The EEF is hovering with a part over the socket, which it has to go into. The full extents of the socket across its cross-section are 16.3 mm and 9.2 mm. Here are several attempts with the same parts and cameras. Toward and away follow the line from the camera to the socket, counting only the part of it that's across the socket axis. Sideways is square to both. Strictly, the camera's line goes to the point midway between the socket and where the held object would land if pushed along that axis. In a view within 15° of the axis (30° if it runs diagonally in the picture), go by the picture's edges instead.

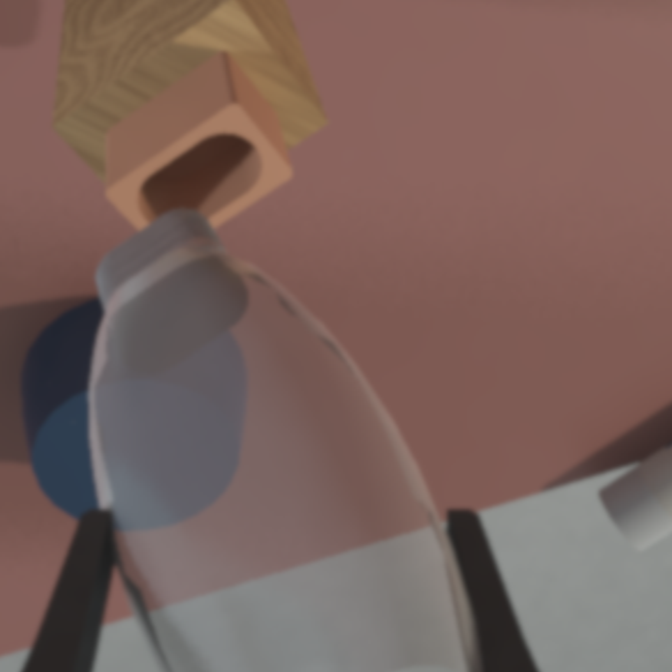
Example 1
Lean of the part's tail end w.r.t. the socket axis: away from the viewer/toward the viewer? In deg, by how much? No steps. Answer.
toward, 7 deg
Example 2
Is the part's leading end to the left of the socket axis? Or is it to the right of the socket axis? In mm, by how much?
left, 5.9 mm
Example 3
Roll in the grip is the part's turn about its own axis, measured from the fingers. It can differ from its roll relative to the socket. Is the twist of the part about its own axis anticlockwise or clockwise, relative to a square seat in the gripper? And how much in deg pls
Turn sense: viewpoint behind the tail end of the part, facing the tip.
anticlockwise, 31 deg

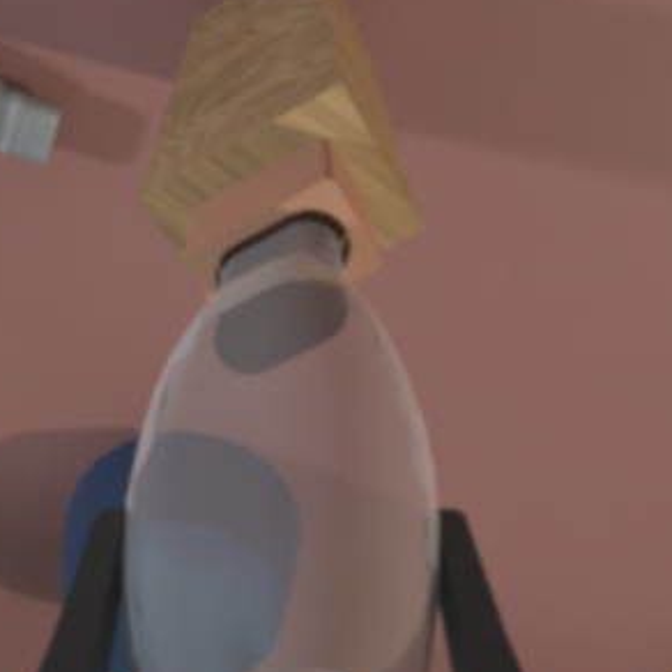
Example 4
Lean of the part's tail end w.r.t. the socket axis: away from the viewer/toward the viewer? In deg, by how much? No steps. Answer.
0 deg
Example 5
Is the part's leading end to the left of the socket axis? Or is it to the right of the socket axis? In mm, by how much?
left, 0.3 mm
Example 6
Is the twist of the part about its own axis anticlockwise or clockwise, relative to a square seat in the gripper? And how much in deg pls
anticlockwise, 30 deg

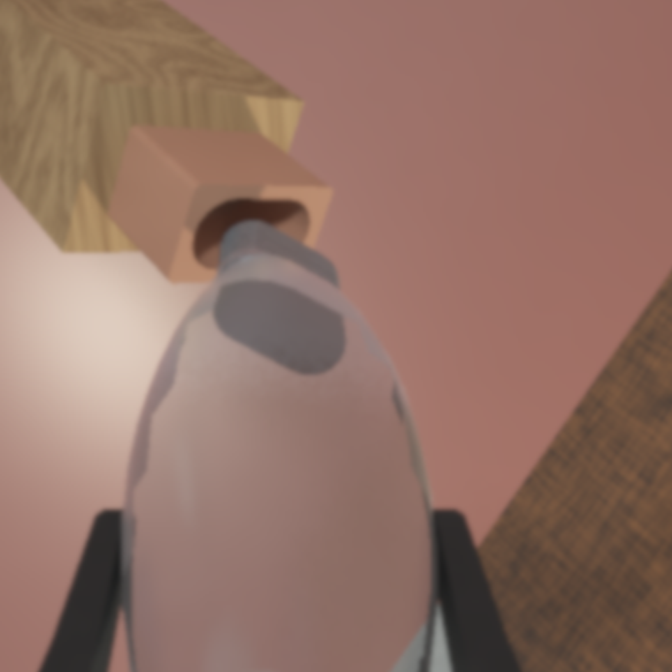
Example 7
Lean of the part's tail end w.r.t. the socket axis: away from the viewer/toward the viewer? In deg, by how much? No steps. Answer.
toward, 31 deg
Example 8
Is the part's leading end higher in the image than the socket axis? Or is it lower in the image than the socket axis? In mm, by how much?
lower, 0.4 mm
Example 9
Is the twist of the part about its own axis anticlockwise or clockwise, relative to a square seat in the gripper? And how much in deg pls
clockwise, 31 deg

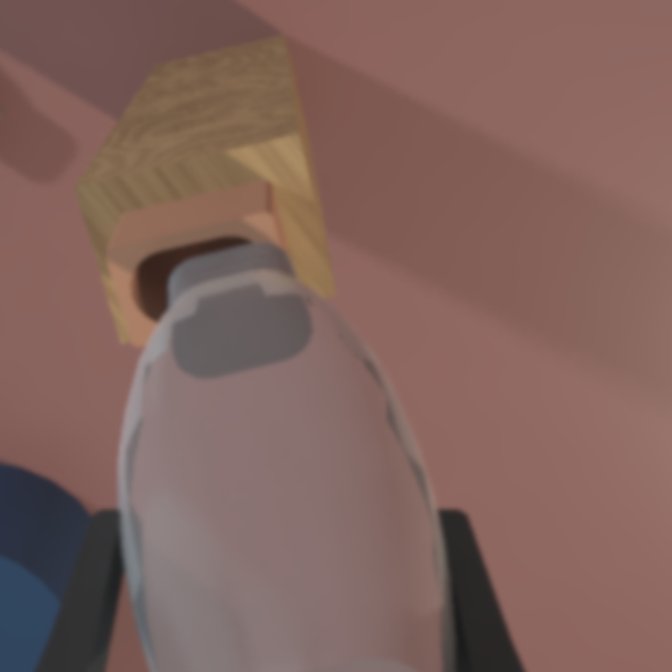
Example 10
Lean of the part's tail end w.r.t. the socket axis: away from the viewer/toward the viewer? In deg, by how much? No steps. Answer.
away, 3 deg
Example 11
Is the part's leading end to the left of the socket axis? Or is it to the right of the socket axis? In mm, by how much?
right, 3.3 mm
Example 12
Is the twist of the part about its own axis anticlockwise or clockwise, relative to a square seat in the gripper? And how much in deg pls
anticlockwise, 12 deg

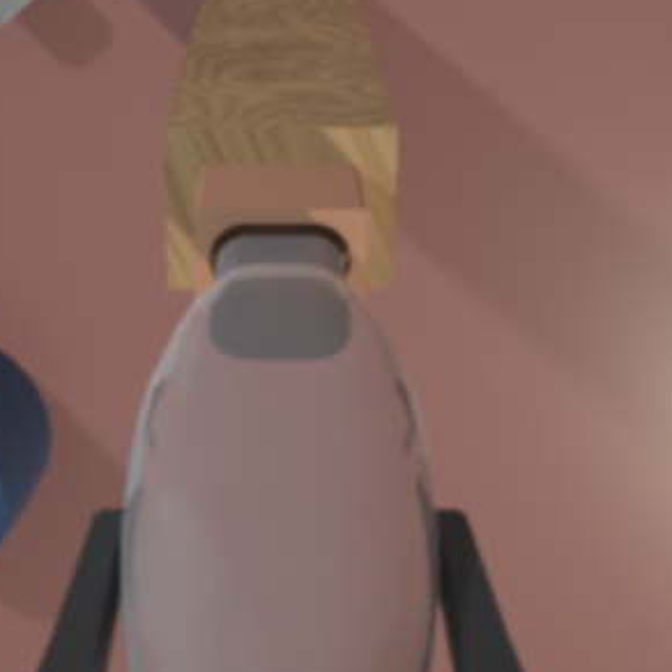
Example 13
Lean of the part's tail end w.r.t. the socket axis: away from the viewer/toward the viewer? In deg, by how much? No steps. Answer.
0 deg
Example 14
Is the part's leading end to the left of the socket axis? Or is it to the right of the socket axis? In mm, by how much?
0.0 mm
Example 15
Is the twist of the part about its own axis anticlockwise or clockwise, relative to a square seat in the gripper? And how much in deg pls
0 deg

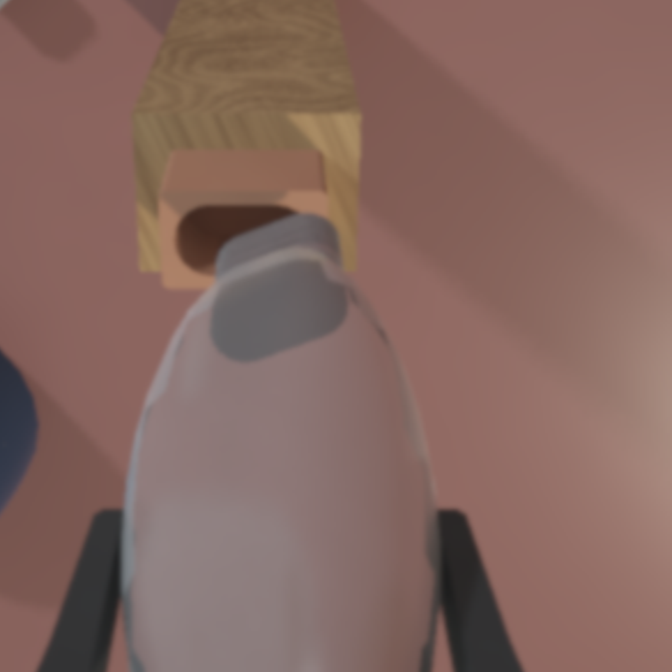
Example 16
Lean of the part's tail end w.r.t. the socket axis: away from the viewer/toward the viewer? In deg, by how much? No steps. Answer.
away, 2 deg
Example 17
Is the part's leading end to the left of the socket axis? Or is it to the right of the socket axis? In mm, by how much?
right, 4.0 mm
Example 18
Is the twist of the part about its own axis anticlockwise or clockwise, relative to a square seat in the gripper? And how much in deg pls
anticlockwise, 23 deg

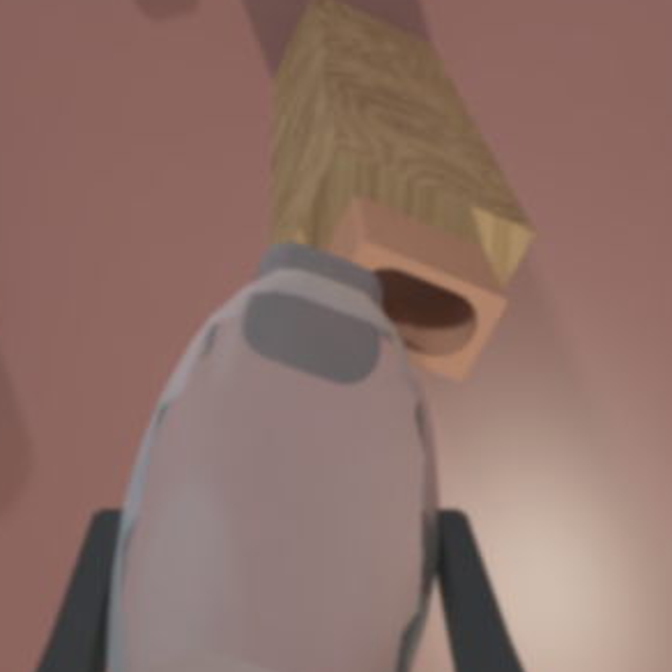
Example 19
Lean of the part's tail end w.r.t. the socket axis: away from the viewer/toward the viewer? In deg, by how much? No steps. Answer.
toward, 3 deg
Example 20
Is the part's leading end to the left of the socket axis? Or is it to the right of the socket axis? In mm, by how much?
left, 10.0 mm
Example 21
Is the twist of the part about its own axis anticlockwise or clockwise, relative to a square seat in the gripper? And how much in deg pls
clockwise, 20 deg

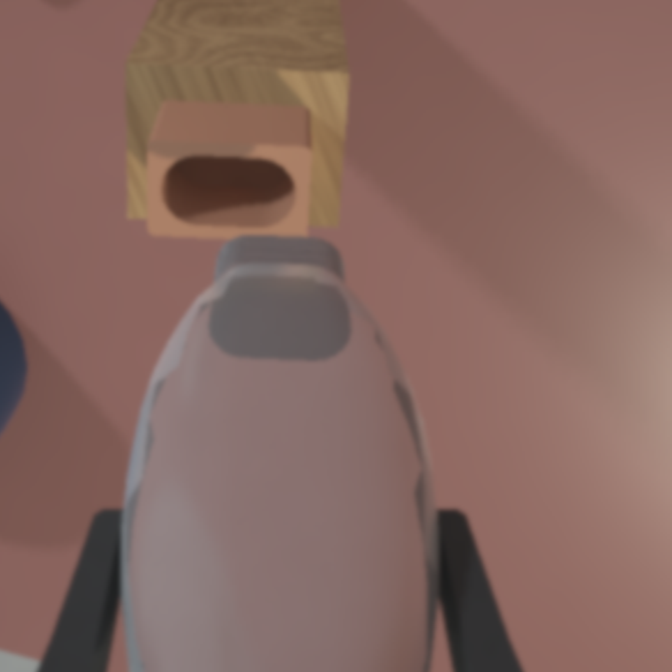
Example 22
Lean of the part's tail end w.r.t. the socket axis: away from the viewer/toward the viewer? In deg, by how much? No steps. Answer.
toward, 2 deg
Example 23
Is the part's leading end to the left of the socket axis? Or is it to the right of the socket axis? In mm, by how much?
right, 6.8 mm
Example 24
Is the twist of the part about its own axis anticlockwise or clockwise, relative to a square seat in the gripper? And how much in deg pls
clockwise, 3 deg
